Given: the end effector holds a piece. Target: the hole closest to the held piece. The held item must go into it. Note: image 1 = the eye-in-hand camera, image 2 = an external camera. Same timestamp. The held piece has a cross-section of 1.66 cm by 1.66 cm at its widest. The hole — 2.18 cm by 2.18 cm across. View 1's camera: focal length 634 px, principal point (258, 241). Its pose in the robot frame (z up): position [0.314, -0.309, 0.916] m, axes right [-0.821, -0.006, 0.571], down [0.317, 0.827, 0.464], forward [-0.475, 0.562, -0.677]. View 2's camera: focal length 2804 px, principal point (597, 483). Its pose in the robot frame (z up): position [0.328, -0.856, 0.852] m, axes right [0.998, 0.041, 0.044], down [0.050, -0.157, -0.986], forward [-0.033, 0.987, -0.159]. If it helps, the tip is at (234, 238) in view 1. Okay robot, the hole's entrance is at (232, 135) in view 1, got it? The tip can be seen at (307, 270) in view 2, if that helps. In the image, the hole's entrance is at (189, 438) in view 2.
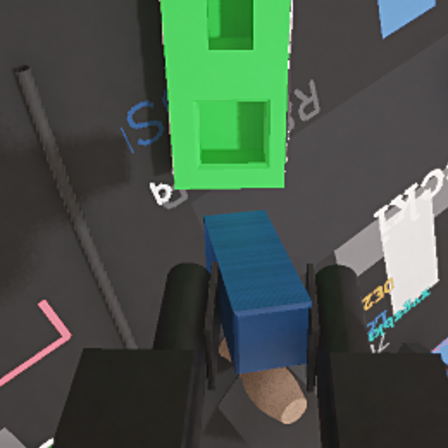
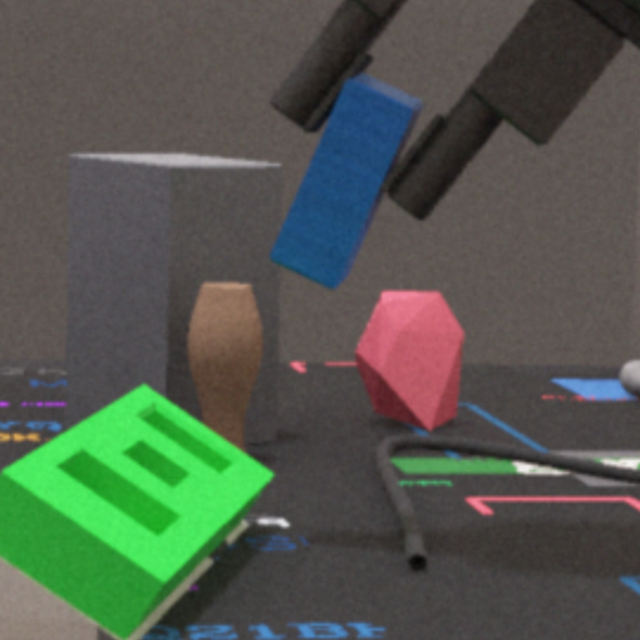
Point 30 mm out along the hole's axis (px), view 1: (233, 179)
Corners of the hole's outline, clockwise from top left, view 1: (197, 104), (266, 103), (265, 164), (200, 165)
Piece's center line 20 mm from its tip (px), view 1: (249, 276)
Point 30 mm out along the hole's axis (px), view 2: (261, 332)
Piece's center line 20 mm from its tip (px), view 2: (341, 192)
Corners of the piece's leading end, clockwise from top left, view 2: (271, 261), (284, 251), (342, 279), (330, 289)
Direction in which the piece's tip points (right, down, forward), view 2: [-0.42, 0.87, 0.25]
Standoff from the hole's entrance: 46.3 mm
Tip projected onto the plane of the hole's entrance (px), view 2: (197, 432)
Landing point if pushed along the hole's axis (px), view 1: (232, 161)
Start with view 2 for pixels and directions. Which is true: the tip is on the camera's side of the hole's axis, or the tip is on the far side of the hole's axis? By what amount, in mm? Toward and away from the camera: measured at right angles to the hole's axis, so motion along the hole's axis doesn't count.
9.3 mm to the far side
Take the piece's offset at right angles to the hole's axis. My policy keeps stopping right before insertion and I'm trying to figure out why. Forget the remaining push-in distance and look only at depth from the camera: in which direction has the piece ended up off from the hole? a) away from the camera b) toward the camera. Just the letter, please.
a
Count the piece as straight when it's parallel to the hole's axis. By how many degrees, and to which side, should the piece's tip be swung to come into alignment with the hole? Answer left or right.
10.0 degrees, left
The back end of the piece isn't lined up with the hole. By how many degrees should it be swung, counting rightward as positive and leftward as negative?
+10.0°
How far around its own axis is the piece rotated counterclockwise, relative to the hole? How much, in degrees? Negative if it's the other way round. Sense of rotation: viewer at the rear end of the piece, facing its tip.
0.0
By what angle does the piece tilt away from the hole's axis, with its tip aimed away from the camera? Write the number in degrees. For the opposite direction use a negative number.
4.5
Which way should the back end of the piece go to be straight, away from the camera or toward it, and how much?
Away from the camera, 4.5 degrees.
